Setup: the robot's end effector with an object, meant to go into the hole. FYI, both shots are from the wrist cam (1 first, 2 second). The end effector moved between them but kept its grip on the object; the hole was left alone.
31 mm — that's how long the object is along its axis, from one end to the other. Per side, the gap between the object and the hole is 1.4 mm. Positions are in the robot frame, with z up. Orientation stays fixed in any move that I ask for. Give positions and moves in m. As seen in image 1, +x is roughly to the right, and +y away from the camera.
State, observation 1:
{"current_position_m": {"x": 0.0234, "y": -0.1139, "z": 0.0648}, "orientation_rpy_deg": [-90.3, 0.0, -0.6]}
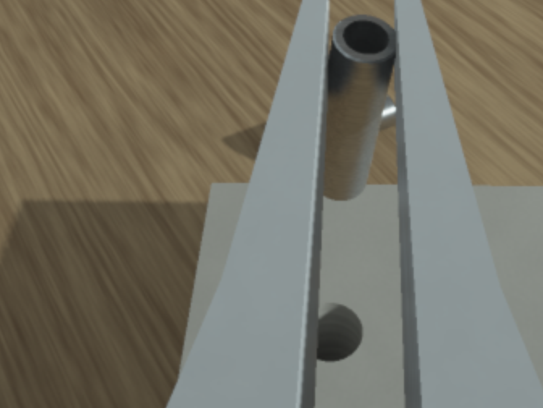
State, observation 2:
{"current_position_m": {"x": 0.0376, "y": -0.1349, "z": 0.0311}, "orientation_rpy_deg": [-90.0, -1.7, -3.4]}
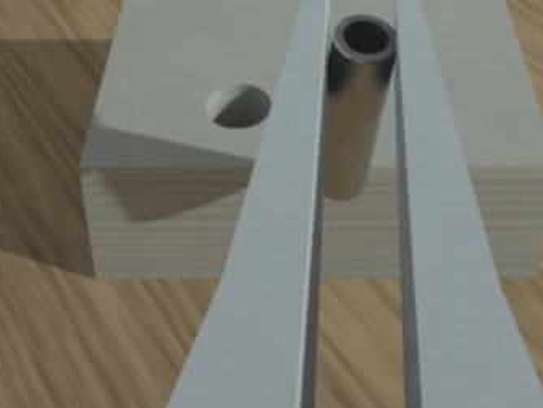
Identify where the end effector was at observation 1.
{"x": 0.0234, "y": -0.1139, "z": 0.0648}
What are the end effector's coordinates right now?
{"x": 0.0376, "y": -0.1349, "z": 0.0311}
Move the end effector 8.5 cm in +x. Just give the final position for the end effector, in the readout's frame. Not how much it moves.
{"x": 0.1226, "y": -0.1349, "z": 0.0311}
